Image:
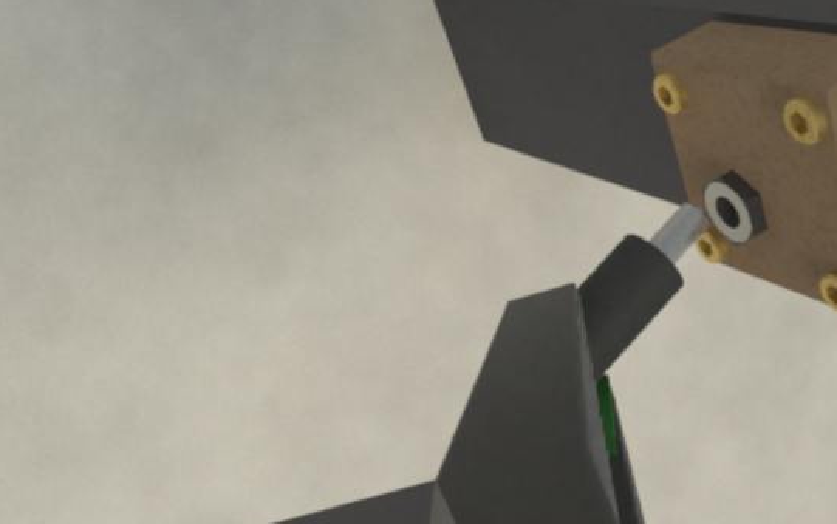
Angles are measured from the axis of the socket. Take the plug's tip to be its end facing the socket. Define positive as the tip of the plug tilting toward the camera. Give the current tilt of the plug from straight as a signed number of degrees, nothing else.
8
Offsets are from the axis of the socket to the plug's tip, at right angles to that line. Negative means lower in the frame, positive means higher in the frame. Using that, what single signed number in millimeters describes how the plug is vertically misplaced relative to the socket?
+2 mm
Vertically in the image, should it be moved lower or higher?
Lower
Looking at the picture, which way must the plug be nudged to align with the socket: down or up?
Down
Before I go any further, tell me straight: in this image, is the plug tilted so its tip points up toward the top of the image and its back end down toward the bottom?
Yes
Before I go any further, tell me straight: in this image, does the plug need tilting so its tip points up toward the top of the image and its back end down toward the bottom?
No
